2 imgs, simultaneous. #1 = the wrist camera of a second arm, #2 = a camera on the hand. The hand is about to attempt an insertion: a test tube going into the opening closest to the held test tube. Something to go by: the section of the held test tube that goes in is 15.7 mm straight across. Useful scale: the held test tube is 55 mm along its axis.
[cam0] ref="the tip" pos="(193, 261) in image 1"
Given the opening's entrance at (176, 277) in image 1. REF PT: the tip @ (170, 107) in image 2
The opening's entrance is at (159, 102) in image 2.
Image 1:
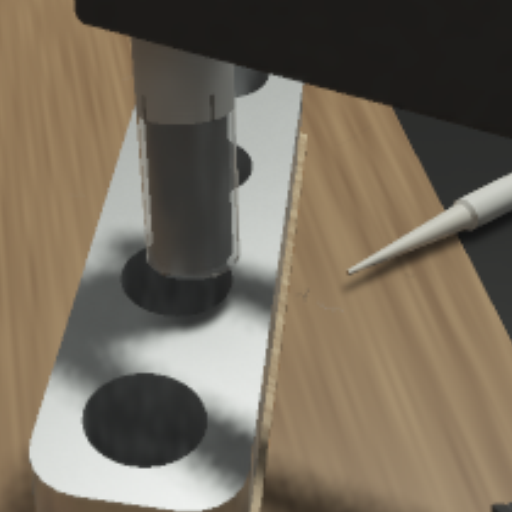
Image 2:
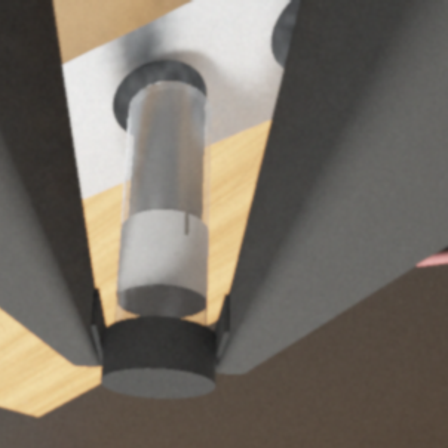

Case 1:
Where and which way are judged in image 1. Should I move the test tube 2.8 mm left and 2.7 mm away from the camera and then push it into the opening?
Not yet. Swing the test tube's back end 4 degrees right and 16 degrees toward the camera, pivoting on its tip. Then make that move, and slide it straight in.
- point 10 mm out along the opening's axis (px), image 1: (176, 233)
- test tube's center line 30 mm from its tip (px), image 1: (184, 90)
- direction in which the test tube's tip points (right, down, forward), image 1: [0.09, 0.90, 0.42]
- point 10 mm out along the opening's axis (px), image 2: (168, 137)
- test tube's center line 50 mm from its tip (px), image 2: (158, 356)
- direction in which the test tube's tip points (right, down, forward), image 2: [0.05, -0.95, 0.32]
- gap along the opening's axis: 6.2 mm
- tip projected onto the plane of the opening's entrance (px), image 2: (164, 85)
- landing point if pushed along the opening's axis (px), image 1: (192, 288)
